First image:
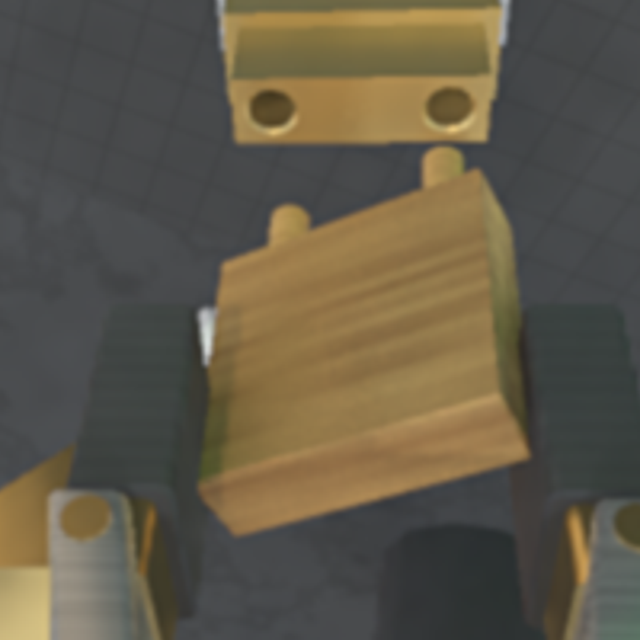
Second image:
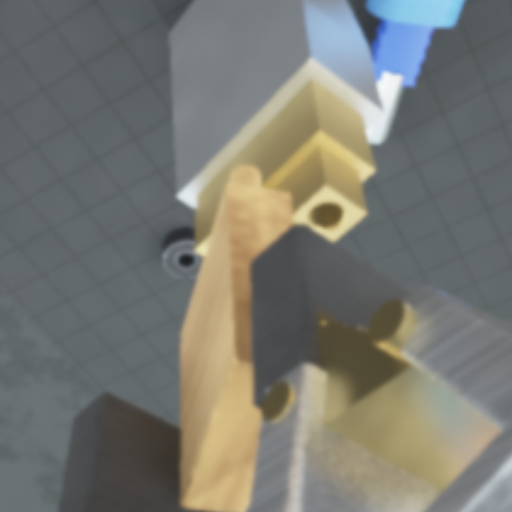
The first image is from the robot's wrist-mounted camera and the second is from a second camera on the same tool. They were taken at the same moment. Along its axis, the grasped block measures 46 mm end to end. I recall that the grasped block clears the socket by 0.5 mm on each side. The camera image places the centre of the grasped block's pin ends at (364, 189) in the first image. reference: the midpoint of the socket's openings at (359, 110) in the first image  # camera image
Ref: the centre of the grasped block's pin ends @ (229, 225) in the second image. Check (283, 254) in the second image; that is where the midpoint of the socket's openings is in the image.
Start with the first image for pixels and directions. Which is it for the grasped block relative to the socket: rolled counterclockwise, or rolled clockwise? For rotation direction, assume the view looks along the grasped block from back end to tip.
counterclockwise
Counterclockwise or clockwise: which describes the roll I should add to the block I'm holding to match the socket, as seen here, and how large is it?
Clockwise, 26°.
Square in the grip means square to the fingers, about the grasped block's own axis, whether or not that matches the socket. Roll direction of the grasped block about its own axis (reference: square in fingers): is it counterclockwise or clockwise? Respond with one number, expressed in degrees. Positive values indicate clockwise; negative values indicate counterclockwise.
-26
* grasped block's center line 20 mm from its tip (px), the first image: (361, 294)
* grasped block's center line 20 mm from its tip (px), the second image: (233, 307)
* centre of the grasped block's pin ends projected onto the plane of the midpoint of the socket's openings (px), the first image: (364, 187)
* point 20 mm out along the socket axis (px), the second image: (290, 336)
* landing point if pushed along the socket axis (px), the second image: (229, 223)
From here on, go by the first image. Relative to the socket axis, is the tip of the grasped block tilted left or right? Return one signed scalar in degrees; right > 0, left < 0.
1
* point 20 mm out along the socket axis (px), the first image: (358, 216)
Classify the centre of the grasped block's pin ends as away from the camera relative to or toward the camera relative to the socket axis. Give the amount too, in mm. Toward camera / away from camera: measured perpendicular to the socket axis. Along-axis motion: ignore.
12 mm away
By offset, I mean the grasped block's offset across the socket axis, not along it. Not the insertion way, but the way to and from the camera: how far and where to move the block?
12 mm closer to the camera
